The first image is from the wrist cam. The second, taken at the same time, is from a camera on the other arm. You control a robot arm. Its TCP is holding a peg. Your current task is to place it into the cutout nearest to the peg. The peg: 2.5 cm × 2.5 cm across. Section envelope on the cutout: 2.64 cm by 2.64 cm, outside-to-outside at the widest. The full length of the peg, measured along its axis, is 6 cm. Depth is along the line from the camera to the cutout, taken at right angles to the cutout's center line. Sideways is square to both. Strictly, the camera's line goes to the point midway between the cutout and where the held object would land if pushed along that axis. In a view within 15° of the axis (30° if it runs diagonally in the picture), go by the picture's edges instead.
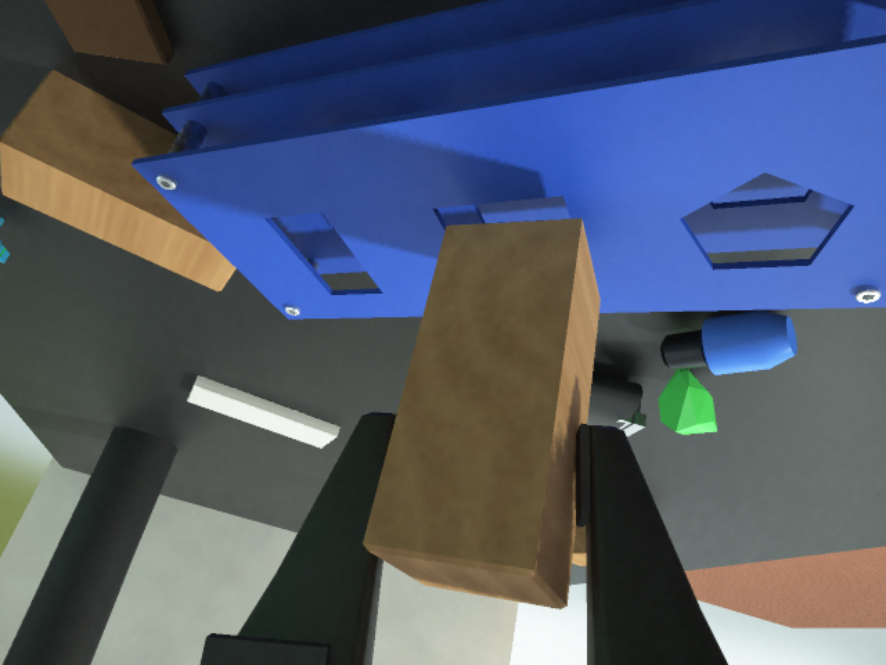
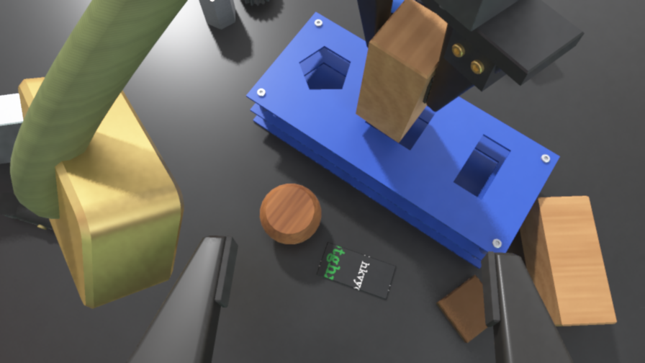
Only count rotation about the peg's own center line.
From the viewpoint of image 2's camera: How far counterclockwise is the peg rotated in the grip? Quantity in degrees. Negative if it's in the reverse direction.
16
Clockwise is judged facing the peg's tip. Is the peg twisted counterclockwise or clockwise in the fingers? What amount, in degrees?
Clockwise, 16 deg
